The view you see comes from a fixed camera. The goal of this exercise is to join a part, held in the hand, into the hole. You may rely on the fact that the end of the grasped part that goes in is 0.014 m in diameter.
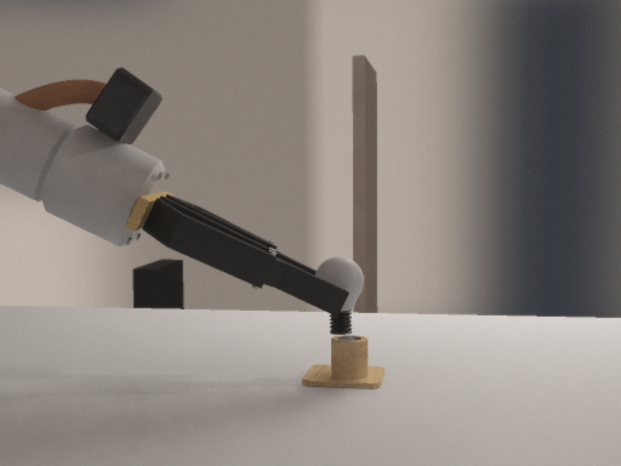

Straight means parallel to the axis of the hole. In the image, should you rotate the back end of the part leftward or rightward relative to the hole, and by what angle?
Rightward, 2°
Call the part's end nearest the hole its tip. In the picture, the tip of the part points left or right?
right
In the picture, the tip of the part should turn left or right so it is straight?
left
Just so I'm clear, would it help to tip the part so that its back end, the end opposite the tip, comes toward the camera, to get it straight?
Yes
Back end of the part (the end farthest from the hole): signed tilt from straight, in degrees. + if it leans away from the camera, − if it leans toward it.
5°
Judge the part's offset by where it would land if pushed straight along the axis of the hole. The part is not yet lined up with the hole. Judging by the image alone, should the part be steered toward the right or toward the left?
Toward the right
